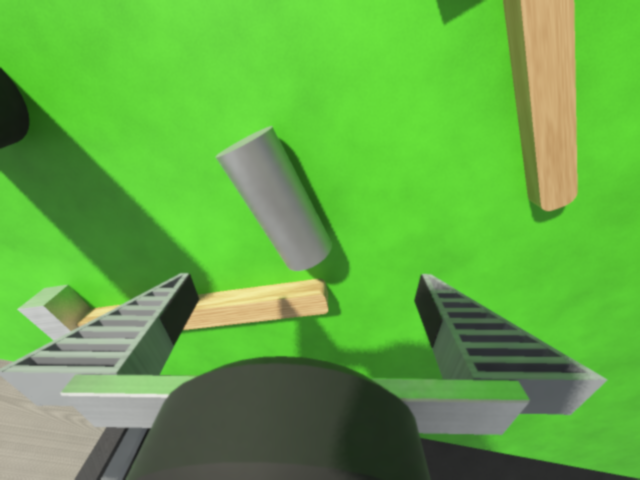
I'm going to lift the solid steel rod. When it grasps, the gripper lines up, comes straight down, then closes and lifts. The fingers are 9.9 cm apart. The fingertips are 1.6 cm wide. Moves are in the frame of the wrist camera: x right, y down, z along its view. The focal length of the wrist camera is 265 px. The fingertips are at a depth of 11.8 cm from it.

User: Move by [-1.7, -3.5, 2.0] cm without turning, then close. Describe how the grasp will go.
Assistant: It slips out of the fingers as they lift.

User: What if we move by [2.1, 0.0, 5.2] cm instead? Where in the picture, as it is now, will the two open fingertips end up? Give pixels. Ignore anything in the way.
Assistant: [266, 272] and [421, 273]

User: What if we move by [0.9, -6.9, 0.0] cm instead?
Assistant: [215, 134] and [438, 131]

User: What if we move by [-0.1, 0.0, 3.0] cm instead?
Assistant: [218, 277] and [395, 278]
